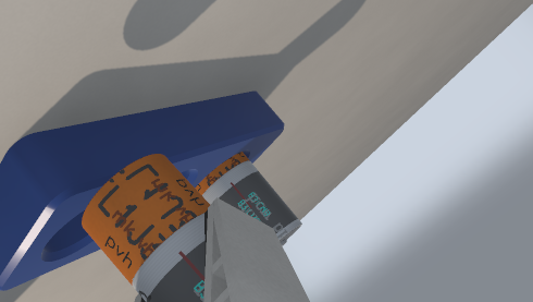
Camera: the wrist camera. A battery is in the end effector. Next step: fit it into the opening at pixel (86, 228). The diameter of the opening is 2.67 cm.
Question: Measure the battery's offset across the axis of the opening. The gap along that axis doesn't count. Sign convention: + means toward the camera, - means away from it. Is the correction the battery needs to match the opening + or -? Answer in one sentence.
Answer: The correction is -.
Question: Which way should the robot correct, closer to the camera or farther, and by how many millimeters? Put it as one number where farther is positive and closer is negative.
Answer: +30 mm
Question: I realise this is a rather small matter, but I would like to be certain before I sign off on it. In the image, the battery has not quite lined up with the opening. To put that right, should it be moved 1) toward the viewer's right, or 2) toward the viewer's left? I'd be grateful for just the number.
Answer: 2
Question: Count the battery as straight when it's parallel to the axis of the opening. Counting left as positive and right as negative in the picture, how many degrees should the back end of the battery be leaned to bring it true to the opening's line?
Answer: 3°
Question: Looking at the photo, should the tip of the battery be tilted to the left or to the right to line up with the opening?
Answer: To the right.
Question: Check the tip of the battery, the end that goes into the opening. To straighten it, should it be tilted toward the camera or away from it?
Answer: Toward the camera
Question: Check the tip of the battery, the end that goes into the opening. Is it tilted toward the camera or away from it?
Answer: Away from it
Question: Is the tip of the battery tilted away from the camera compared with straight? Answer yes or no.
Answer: yes
